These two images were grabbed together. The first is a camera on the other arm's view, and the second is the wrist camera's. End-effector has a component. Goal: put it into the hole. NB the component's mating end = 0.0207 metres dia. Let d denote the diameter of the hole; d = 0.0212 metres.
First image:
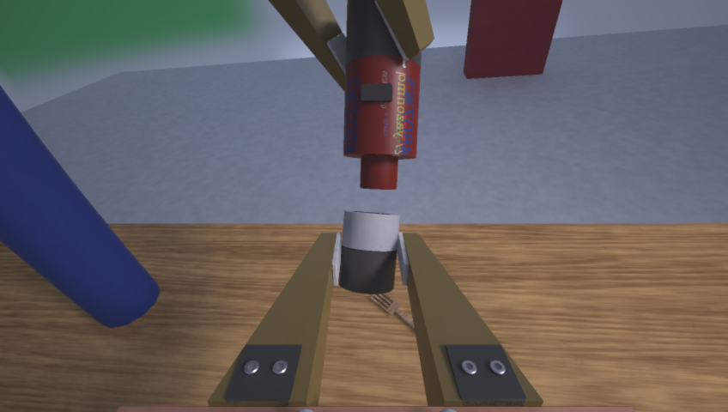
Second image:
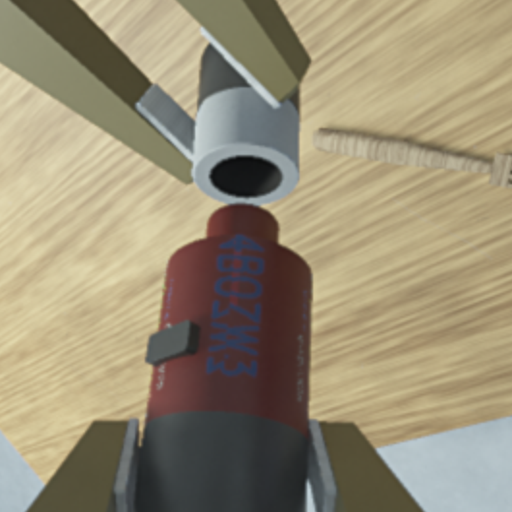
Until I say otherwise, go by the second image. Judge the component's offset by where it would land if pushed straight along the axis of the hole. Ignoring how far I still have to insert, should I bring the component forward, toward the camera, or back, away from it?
I should bring it forward.

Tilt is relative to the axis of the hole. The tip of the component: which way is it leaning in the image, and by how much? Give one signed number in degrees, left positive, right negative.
-2.3°

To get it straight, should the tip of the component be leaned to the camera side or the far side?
Lean it 5.2° to the camera side.
